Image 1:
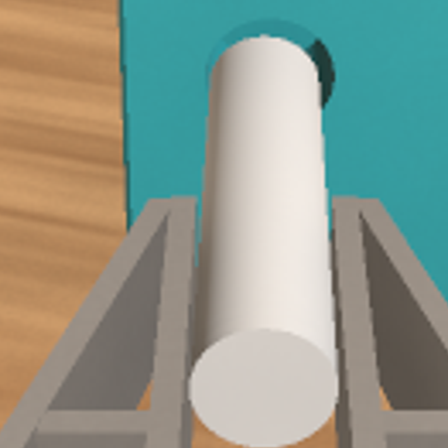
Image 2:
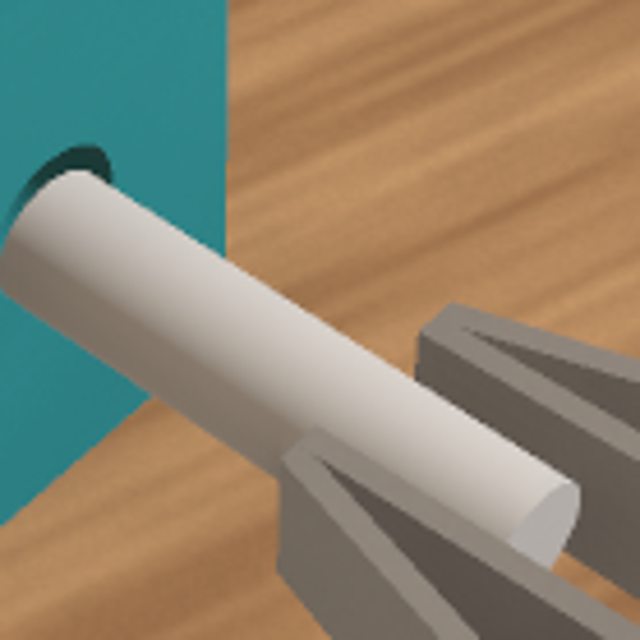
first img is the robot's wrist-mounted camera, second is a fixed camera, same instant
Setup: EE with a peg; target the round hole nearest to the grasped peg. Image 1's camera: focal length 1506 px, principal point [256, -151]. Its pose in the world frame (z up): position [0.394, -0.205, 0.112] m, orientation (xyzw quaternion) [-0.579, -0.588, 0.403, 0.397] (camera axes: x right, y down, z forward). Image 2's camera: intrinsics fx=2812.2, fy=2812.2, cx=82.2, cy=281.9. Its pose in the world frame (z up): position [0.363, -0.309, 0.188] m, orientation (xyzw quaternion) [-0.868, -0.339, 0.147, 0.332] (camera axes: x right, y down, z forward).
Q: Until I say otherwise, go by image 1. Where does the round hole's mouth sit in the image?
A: [269, 76]
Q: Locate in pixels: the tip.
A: [264, 84]
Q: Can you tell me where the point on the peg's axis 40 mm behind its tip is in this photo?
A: [264, 341]
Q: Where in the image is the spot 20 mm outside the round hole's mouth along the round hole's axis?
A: [271, 186]
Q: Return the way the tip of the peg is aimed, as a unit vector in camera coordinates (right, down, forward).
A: [0.01, -0.37, 0.93]
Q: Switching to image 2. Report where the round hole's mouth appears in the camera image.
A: [52, 222]
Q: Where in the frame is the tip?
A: [50, 235]
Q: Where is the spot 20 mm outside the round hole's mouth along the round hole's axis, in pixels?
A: [253, 352]
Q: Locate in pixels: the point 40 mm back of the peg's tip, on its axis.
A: [467, 511]
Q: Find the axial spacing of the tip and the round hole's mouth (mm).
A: 0 mm
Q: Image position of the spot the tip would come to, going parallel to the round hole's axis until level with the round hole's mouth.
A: [48, 234]
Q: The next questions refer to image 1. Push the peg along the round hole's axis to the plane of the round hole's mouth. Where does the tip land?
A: [264, 83]
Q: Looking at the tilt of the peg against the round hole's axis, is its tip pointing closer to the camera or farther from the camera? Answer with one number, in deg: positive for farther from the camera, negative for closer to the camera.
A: 0
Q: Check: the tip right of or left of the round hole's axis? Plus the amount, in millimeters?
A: Left, 1 mm
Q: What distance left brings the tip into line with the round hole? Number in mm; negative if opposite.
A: -1
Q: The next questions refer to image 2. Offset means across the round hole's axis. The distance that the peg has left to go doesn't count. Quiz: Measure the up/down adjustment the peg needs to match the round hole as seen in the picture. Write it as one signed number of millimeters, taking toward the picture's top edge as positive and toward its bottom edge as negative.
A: +1 mm
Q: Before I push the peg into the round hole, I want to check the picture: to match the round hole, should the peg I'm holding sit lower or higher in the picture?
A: higher
